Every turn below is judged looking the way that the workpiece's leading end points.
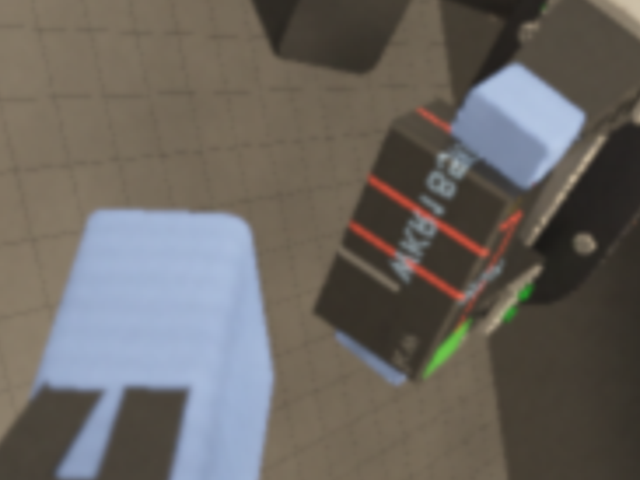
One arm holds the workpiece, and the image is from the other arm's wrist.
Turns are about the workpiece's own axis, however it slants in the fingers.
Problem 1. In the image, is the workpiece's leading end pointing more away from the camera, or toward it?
Toward

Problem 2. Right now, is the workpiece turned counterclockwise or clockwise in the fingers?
Clockwise

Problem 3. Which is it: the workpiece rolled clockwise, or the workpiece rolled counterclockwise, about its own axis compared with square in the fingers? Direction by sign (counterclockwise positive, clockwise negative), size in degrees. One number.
-6
